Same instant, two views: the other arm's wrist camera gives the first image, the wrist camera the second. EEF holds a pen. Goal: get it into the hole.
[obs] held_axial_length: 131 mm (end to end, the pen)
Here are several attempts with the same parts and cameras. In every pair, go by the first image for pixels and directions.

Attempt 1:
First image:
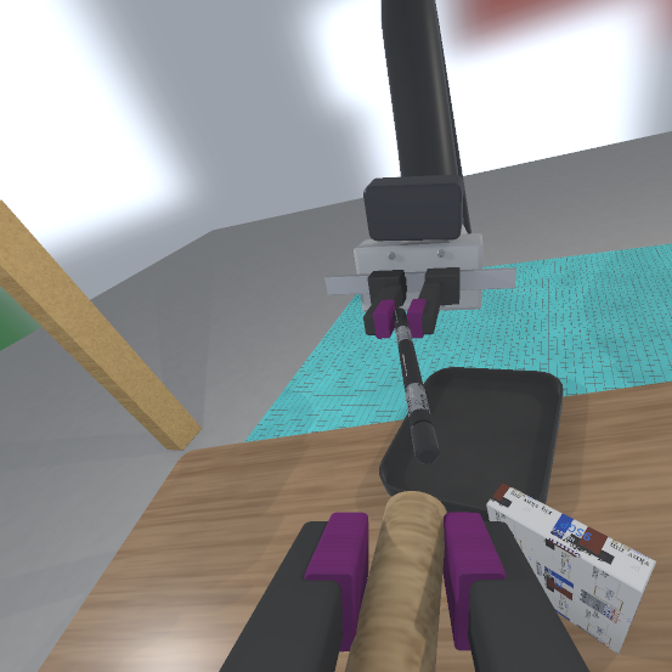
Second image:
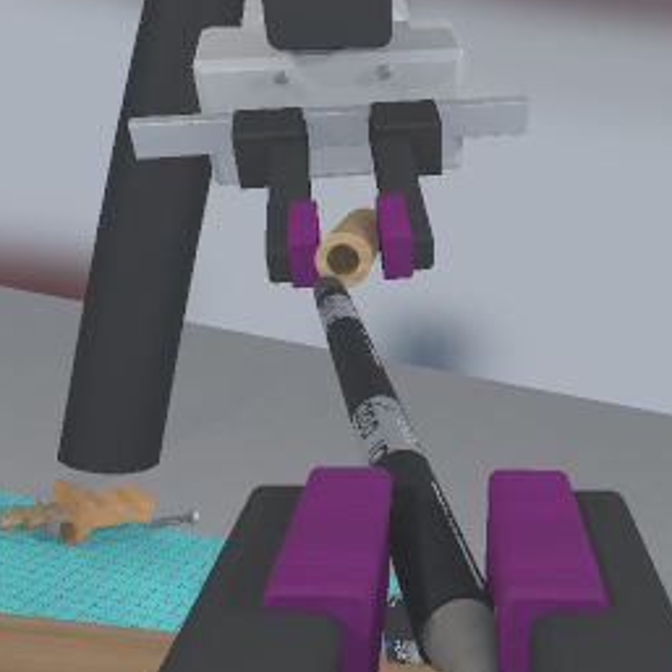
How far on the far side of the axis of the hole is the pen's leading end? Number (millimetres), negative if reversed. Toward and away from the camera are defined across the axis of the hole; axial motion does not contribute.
2.6
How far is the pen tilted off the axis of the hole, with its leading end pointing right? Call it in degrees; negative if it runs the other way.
13
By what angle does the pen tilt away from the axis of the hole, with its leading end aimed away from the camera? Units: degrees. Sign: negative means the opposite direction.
-3
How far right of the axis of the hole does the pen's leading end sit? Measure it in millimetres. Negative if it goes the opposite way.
0.8
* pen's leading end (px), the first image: [427, 457]
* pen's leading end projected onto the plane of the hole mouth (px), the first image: [418, 519]

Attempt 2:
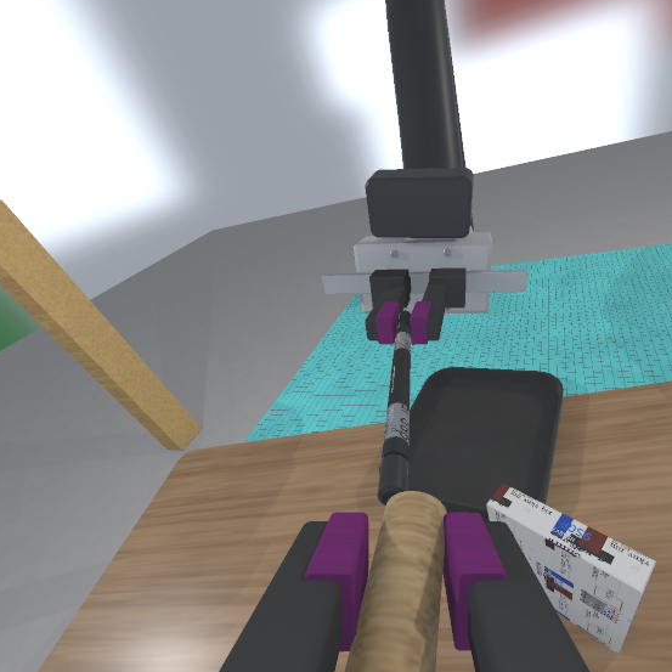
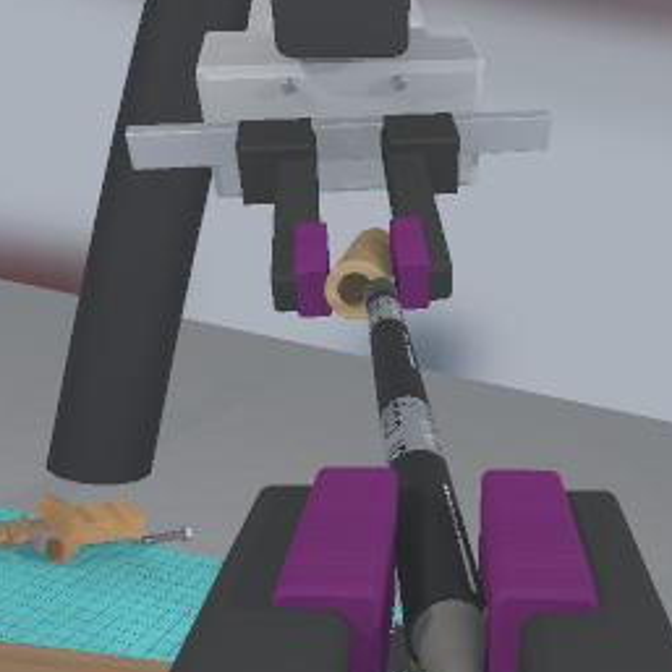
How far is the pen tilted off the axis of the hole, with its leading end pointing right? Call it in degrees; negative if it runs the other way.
7
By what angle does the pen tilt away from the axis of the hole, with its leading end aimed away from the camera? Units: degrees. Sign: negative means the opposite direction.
-2
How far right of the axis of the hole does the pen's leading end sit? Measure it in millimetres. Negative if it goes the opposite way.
-6.0
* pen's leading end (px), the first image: [392, 499]
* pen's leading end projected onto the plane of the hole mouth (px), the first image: [390, 508]

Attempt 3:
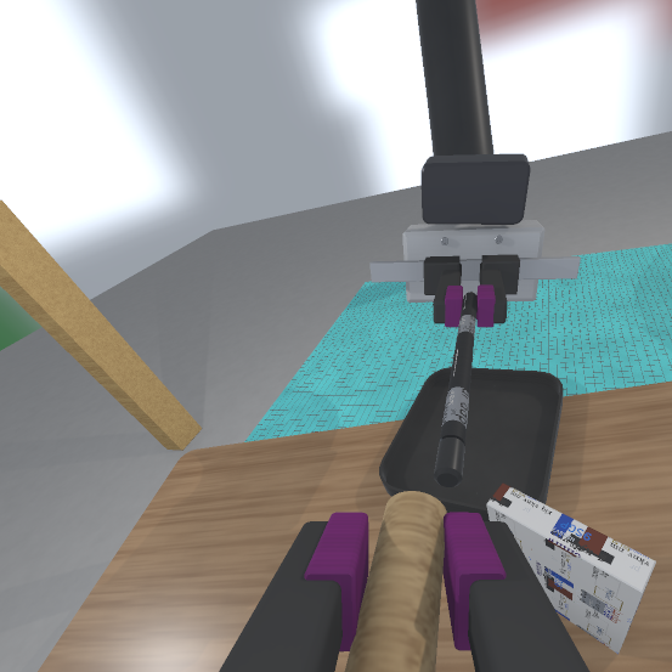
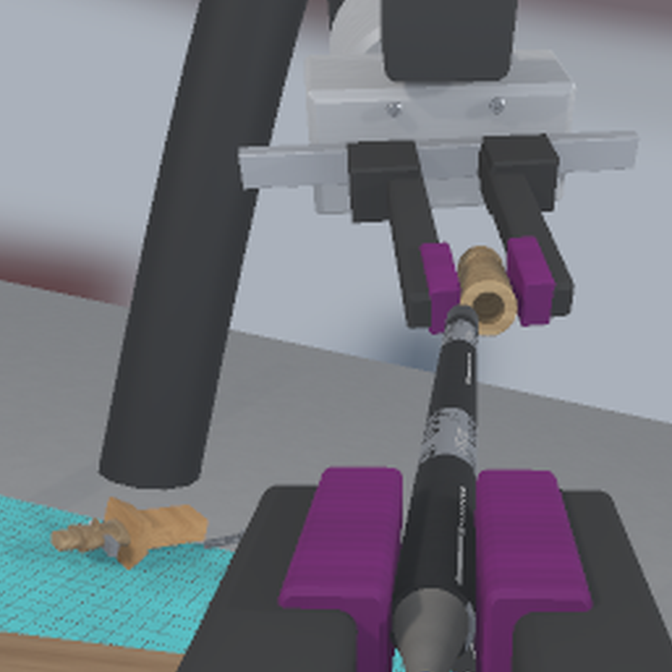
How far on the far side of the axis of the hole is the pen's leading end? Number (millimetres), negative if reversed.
-0.8
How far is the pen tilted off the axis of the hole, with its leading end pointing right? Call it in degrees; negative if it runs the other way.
-2
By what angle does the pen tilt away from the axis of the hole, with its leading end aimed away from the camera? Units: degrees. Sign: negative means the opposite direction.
3
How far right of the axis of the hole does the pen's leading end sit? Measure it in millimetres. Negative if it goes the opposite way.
6.5
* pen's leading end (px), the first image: [447, 480]
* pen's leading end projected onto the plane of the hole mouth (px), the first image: [444, 513]

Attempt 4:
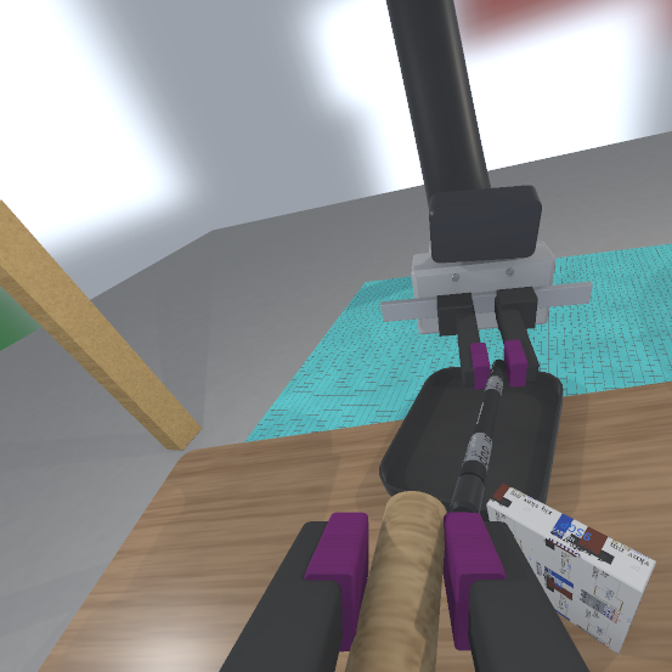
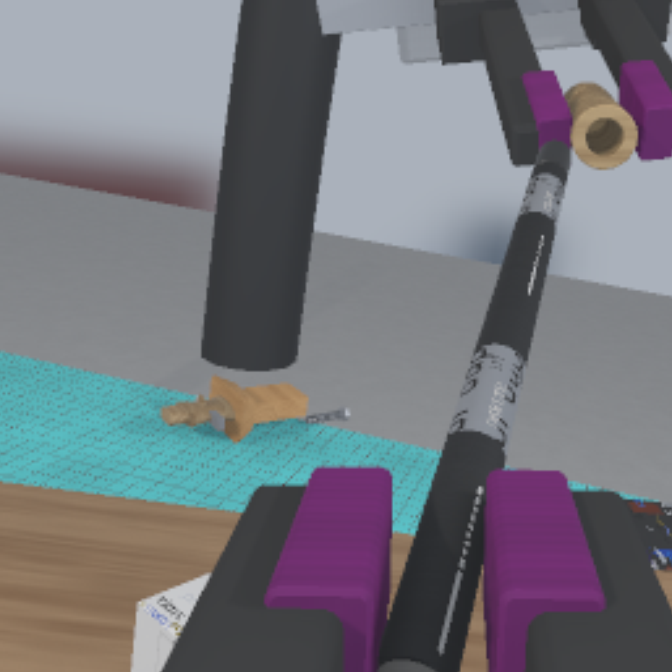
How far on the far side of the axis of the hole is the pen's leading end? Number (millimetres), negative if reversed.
2.3
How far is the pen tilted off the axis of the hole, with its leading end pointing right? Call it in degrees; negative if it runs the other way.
-9
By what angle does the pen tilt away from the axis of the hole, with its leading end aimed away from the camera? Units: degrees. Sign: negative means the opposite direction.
-10
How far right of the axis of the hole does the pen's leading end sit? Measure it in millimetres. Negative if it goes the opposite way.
11.0
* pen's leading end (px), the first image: [463, 515]
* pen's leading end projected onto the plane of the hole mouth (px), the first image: [463, 523]
